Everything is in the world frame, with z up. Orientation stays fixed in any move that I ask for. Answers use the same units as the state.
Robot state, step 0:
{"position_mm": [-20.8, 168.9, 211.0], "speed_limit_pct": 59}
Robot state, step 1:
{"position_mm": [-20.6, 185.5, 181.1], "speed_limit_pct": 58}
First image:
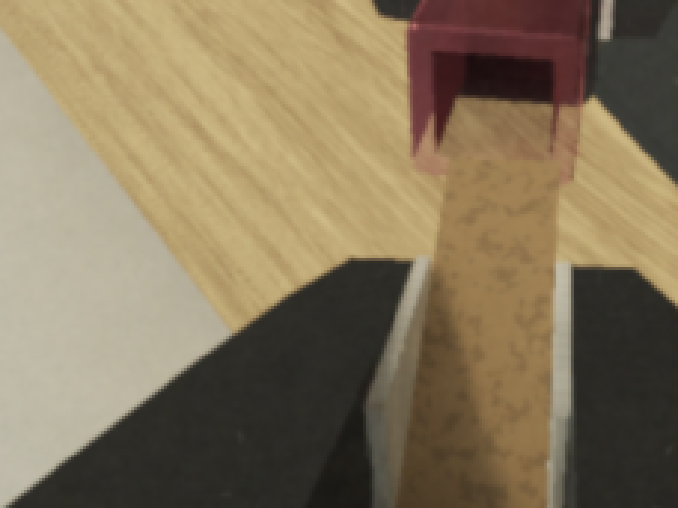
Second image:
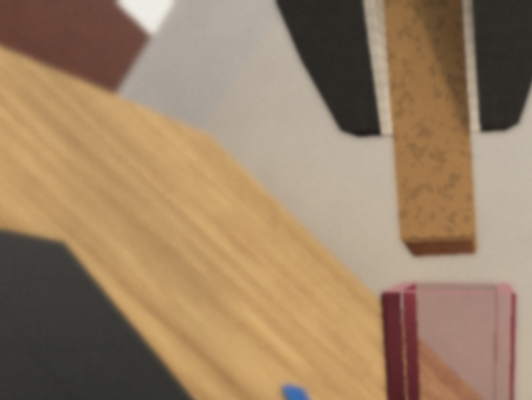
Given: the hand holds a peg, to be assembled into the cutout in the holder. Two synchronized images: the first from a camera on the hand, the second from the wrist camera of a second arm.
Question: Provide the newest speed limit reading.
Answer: 58%
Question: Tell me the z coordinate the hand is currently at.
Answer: 181.1
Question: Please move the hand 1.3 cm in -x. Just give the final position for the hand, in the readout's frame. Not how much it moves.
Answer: [-33.6, 185.5, 181.1]
